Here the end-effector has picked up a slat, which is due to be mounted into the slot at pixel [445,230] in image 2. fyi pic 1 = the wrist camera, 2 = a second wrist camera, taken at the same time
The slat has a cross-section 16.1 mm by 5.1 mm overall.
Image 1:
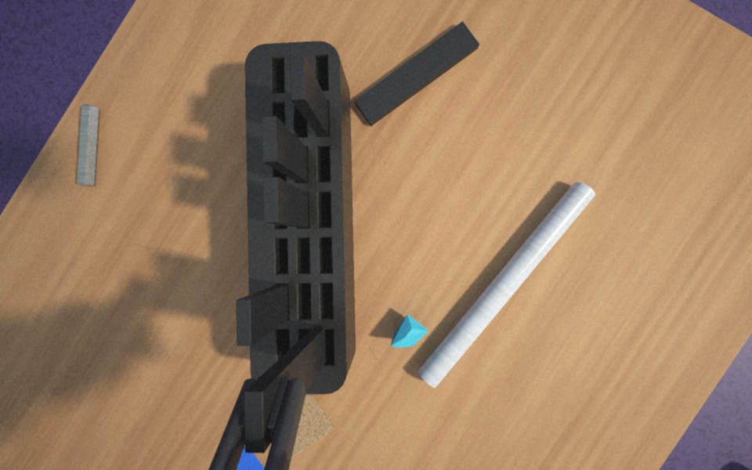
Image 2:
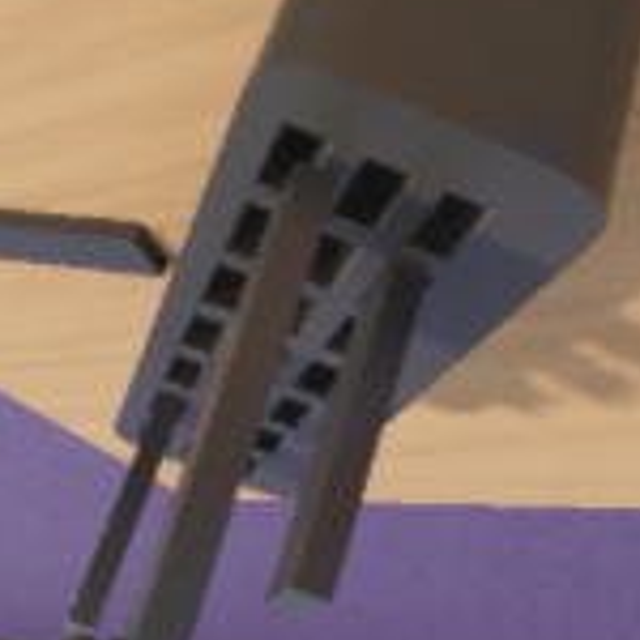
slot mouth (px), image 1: (282, 347)
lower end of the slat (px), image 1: (319, 344)
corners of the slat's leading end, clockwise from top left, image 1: (314, 326), (325, 326), (325, 362), (314, 361)
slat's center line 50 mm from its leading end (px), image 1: (284, 386)
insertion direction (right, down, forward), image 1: [0.05, 0.01, 1.00]
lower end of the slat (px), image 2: (303, 196)
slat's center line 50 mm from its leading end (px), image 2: (168, 600)
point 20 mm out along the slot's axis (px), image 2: (403, 371)
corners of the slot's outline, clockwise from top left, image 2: (447, 193), (490, 211), (443, 264), (404, 248)
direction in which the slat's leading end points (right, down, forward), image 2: [0.21, -0.84, 0.50]
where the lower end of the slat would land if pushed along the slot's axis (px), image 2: (308, 182)
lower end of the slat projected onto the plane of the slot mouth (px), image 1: (320, 343)

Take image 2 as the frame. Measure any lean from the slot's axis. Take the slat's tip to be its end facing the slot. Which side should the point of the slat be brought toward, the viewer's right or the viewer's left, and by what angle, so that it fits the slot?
The viewer's right, 2°

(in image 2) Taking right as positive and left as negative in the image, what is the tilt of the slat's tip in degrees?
-2°

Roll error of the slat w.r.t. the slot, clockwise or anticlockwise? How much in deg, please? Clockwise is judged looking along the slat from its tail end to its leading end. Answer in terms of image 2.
0 degrees

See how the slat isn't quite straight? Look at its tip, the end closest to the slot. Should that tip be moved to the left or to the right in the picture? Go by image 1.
Left
